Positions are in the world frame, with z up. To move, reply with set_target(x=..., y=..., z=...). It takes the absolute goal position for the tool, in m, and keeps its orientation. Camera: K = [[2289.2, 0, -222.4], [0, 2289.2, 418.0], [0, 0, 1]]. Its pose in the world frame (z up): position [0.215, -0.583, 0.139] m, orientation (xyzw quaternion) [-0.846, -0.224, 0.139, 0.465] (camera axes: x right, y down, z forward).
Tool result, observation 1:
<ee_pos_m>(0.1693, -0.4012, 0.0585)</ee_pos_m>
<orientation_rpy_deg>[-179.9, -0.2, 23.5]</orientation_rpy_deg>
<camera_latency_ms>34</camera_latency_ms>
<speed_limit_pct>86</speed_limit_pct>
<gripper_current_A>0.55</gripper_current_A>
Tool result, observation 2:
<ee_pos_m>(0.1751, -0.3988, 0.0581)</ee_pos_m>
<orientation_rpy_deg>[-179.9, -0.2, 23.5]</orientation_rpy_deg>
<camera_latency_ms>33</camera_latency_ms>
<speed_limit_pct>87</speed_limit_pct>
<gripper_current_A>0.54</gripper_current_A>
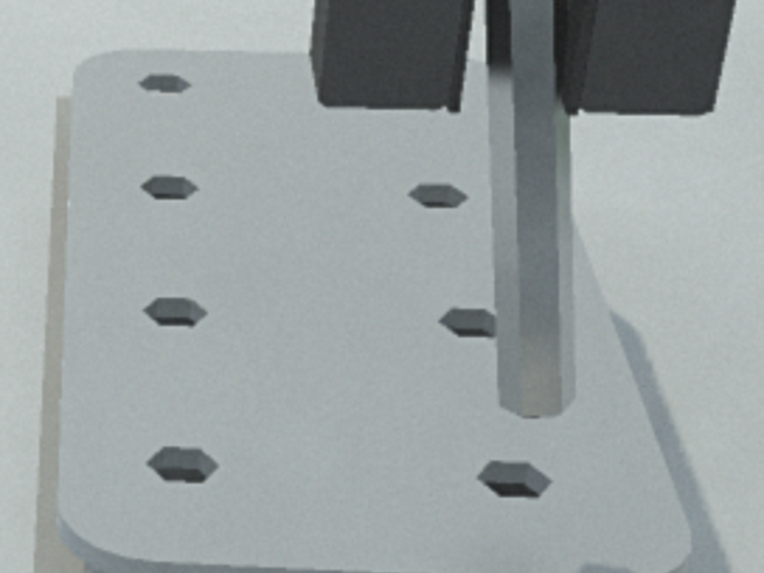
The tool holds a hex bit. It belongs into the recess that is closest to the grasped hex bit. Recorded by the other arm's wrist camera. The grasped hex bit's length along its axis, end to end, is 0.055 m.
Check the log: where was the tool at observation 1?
(0.1693, -0.4012, 0.0585)
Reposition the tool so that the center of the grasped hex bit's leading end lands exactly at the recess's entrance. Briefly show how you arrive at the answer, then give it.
Now at (0.1751, -0.3988, 0.0581)
Move by (-0.0013, 0.0021, -0.0095)
x: 0.1751 - 0.0013 = 0.1738
y: -0.3988 + 0.0021 = -0.3967
z: 0.0581 - 0.0095 = 0.0486
=> set_target(x=0.1738, y=-0.3967, z=0.0486)
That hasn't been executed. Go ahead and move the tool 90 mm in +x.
set_target(x=0.2651, y=-0.3988, z=0.0581)
